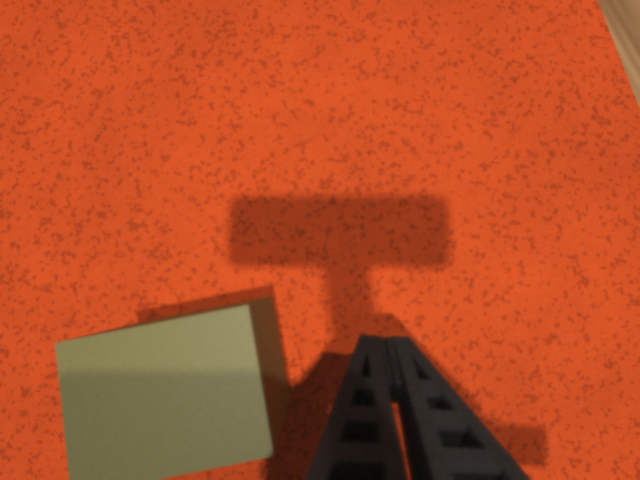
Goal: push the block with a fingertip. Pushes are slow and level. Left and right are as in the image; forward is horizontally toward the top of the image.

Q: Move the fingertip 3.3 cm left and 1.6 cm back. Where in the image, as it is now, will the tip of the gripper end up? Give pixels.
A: [260, 407]

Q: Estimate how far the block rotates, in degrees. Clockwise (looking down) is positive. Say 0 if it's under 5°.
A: 24
